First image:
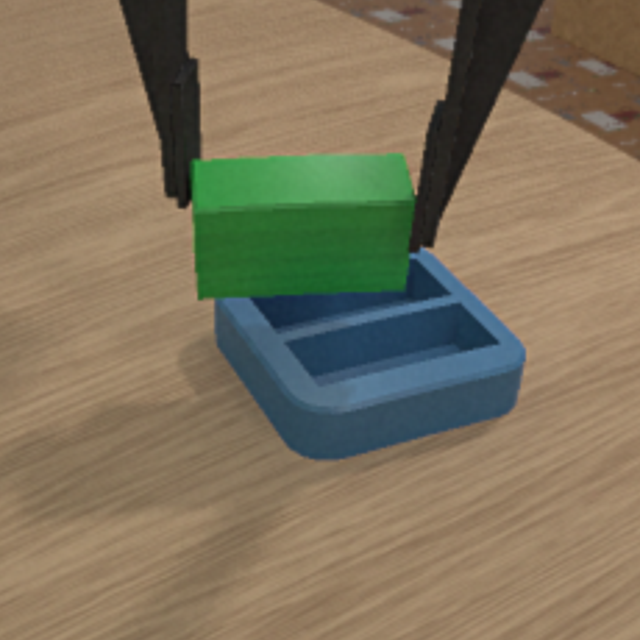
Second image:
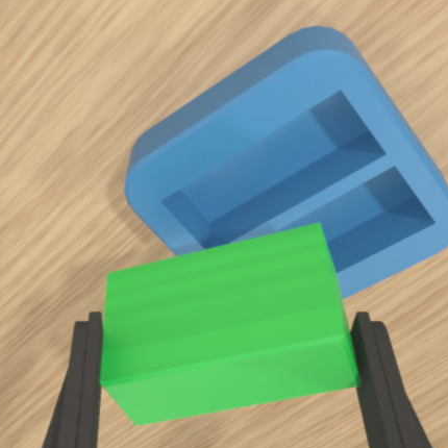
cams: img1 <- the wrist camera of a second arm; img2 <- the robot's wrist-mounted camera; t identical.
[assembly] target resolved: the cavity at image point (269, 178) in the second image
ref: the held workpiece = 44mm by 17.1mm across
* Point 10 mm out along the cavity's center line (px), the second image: [272, 205]
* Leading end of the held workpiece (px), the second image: [222, 271]
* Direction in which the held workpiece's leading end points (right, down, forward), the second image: [0.00, -0.68, 0.73]
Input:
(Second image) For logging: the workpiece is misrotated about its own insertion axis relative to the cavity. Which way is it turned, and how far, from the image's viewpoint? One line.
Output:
clockwise 18 degrees
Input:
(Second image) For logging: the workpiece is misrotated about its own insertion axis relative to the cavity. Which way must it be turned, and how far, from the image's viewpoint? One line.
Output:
counterclockwise 18 degrees
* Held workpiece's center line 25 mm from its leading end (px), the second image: [230, 381]
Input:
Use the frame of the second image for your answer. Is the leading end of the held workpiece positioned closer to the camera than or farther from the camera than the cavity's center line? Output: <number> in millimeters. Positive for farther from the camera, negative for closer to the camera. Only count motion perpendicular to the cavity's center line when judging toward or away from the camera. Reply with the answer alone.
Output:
13.4
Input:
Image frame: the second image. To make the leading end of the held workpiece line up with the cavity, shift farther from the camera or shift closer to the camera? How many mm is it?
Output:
Closer, 13.4 mm
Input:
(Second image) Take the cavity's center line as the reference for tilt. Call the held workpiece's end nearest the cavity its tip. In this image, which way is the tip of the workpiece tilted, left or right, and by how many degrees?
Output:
Left, 3 degrees
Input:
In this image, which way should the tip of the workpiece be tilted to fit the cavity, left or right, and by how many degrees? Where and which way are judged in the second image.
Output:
Right, 3 degrees
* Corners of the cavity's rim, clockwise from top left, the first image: [246, 294], [415, 258], [453, 294], [277, 333]
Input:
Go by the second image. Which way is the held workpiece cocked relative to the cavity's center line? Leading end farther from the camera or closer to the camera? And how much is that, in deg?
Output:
Closer, 12°
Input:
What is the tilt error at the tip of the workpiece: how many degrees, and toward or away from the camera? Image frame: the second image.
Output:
12° toward the camera
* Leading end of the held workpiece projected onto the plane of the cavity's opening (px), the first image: [296, 319]
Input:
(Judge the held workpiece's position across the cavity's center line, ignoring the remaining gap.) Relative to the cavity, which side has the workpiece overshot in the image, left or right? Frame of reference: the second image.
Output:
Left
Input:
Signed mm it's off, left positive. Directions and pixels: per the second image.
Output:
10.9 mm
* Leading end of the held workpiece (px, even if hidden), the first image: [297, 269]
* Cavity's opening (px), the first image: [350, 293]
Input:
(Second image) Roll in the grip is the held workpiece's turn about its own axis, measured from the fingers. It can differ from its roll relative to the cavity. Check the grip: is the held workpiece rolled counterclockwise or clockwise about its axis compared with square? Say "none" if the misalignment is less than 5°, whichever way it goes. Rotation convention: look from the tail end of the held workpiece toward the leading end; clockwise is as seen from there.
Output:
Counterclockwise
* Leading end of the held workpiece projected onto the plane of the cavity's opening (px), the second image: [222, 231]
